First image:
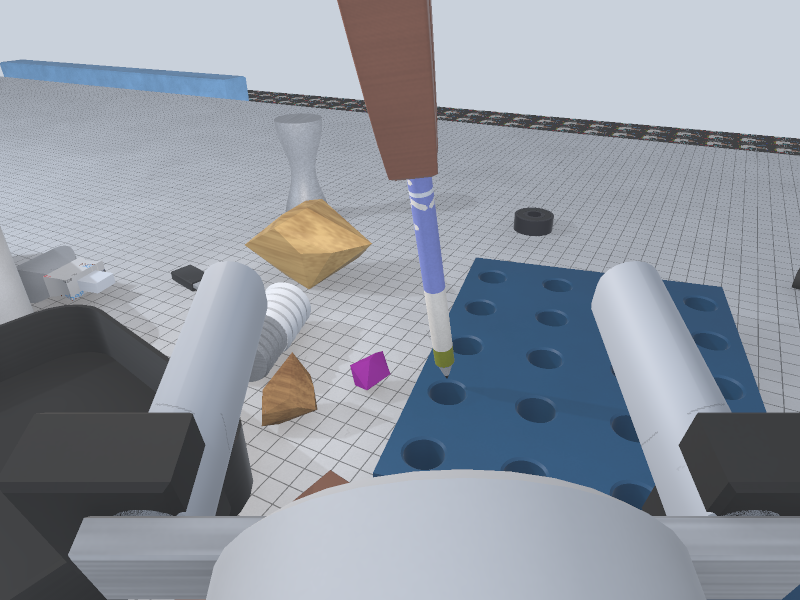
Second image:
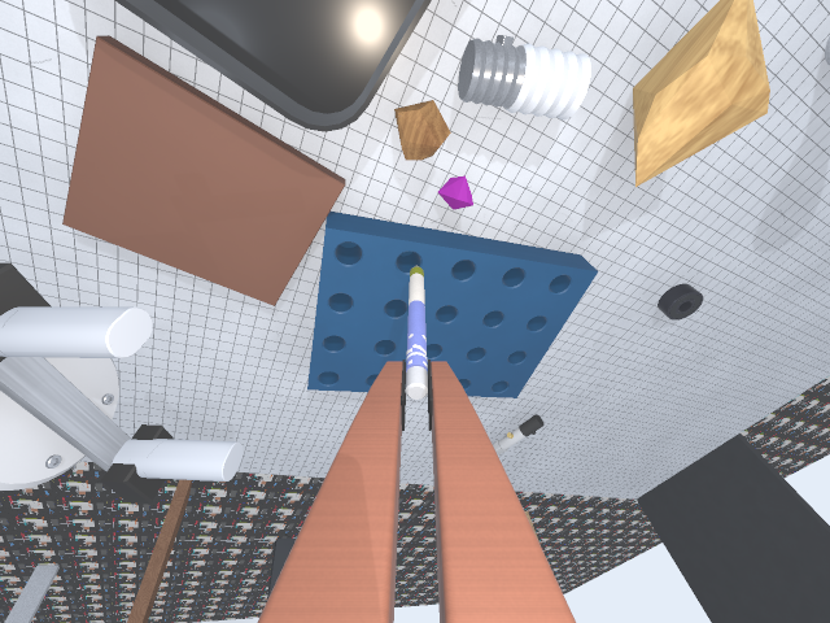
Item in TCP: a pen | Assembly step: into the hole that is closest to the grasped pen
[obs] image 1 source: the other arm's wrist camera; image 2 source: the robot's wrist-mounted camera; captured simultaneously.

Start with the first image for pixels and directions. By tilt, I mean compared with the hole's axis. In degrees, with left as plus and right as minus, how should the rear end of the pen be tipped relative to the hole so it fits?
-7°

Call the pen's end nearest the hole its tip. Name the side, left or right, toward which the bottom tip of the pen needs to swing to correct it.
left

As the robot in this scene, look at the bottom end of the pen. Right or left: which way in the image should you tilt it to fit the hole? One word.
left

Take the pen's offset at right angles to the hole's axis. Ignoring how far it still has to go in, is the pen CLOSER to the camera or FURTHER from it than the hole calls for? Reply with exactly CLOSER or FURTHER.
FURTHER

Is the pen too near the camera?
No

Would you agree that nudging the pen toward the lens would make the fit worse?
No

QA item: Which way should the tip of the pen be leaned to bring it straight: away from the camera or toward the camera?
The tip should be leaned 9° toward the camera.
